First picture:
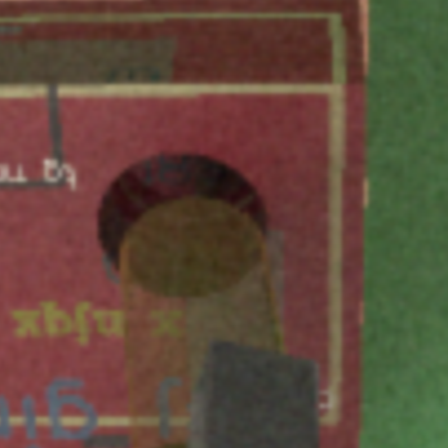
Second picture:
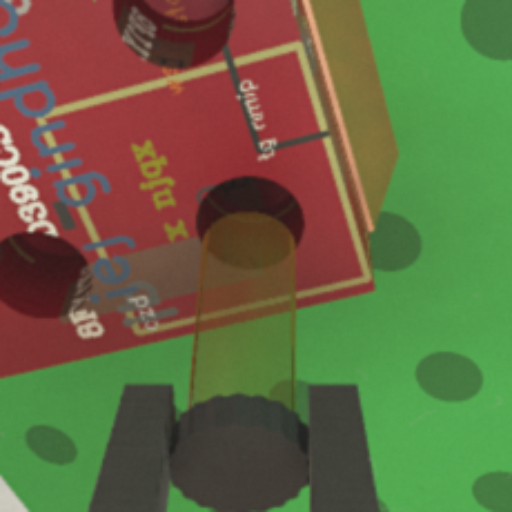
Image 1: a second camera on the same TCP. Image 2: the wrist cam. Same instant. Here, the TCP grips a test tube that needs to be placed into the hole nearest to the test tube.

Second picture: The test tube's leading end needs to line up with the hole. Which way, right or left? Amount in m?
0.0000 m

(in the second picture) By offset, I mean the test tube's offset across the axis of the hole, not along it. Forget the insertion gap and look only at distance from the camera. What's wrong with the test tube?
Too far from the camera.

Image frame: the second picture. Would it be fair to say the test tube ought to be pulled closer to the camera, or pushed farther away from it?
pulled

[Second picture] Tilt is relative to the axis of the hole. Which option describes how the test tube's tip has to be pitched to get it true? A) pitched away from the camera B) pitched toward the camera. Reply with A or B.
A

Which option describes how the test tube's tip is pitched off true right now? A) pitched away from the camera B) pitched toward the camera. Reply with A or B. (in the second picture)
B
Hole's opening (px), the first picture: (182, 227)
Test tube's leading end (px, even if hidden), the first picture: (192, 255)
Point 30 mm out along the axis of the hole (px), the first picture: (168, 361)
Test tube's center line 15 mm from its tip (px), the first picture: (201, 324)
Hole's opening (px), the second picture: (250, 224)
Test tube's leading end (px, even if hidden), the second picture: (248, 245)
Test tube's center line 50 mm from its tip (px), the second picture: (241, 429)
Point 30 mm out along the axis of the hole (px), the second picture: (245, 306)
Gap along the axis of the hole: 0.0060 m
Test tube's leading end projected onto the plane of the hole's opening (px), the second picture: (249, 230)
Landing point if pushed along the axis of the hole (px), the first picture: (194, 230)
